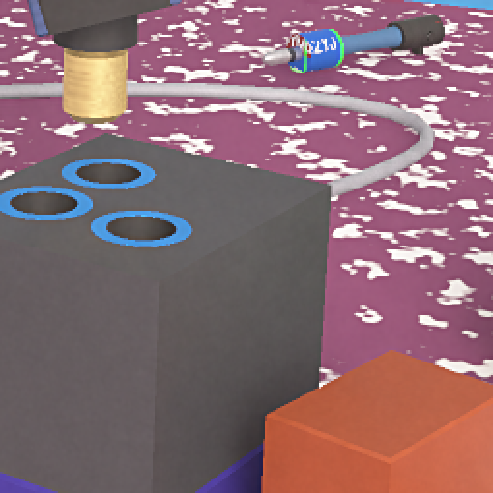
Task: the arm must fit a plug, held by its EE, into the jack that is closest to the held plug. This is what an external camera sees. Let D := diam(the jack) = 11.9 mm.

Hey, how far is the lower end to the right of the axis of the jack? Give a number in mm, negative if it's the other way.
-3
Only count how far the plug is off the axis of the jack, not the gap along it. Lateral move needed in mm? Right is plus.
3 mm
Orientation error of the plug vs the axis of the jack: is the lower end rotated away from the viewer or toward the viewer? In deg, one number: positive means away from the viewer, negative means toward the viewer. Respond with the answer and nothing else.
0
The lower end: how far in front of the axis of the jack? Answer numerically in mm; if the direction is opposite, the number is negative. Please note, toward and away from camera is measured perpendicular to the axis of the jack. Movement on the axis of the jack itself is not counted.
5
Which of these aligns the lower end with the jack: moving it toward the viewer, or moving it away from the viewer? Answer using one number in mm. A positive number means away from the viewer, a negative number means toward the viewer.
5
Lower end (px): [94, 117]
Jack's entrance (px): [108, 173]
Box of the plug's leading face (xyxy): [72, 111, 116, 124]
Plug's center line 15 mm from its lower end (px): [95, 35]
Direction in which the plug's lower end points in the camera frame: [-0.01, 0.95, 0.30]
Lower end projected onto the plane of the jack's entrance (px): [92, 181]
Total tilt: 1°
